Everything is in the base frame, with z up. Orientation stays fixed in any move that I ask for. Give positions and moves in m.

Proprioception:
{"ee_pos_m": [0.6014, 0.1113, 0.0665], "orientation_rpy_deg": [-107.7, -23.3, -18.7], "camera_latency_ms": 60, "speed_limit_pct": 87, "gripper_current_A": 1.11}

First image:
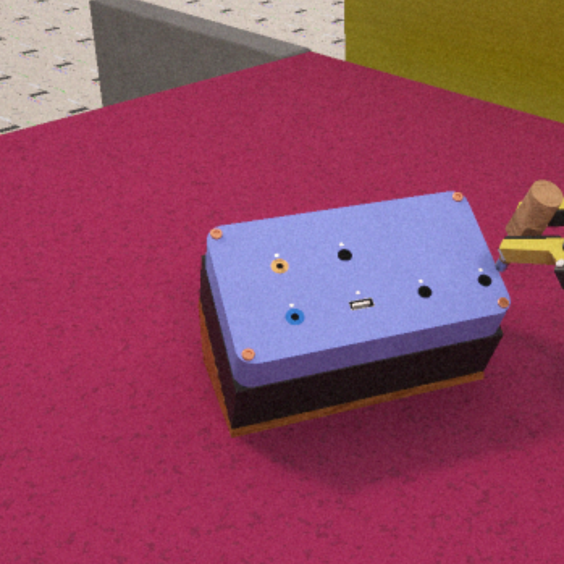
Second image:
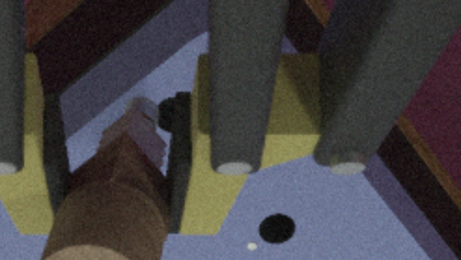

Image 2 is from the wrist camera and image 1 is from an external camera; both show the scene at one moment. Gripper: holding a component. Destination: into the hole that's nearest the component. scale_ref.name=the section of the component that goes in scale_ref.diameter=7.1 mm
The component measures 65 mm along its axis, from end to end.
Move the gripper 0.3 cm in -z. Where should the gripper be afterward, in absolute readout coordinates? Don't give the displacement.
[0.6014, 0.1113, 0.0635]
